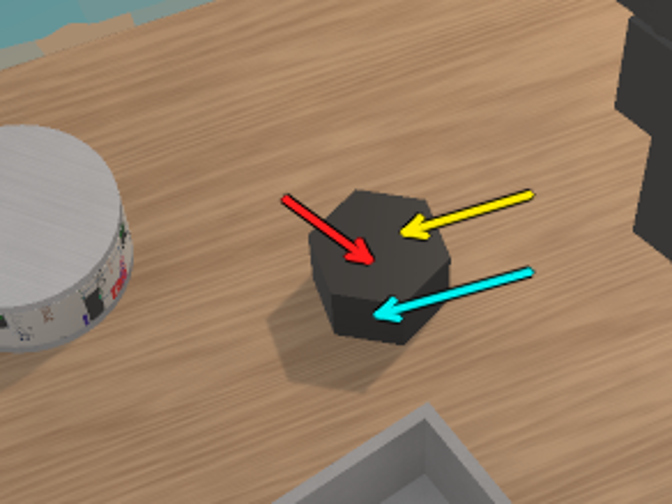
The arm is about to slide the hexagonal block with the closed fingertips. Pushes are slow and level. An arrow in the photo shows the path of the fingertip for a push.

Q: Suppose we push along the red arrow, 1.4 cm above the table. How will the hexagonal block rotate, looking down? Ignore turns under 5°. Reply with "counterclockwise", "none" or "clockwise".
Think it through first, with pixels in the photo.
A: The push goes from (285, 199) to (368, 259).
In the photo, it goes mostly right.
The center of mass is at (379, 267).
The push's line passes through the center of mass.
Pushing right, through the center of mass, slides it with almost no turn.
Answer: none
